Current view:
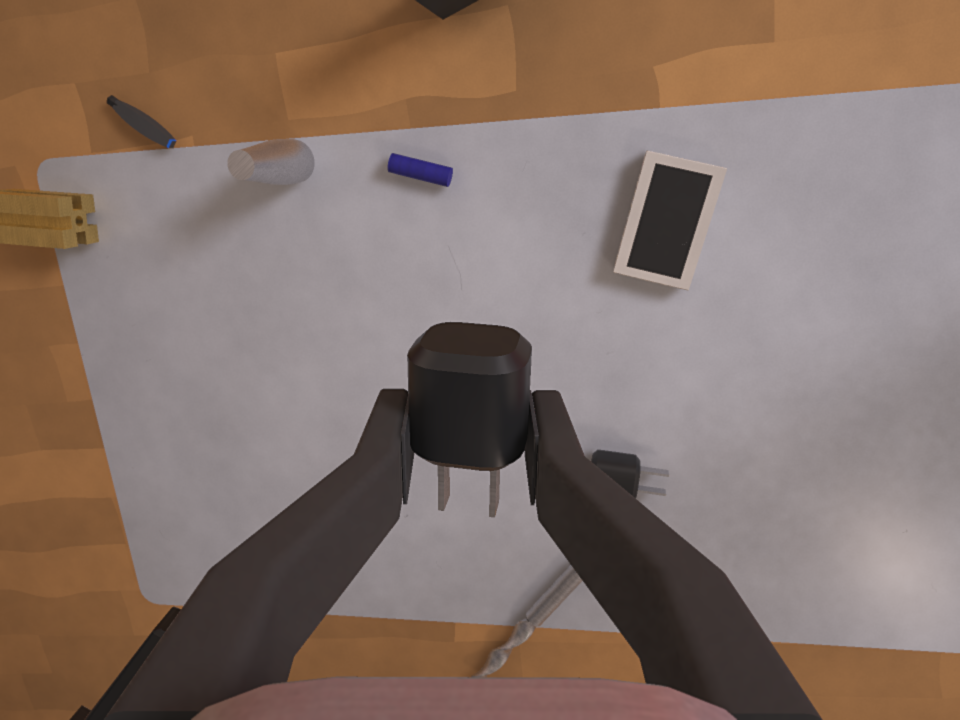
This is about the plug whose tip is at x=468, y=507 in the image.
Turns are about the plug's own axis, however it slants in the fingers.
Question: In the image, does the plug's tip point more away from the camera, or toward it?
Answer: away
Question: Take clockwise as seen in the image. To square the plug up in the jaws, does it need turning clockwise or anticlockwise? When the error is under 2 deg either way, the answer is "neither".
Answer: anticlockwise
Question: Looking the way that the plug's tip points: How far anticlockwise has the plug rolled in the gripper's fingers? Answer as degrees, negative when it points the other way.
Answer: -11
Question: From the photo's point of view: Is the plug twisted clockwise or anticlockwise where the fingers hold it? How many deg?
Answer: clockwise, 11 deg
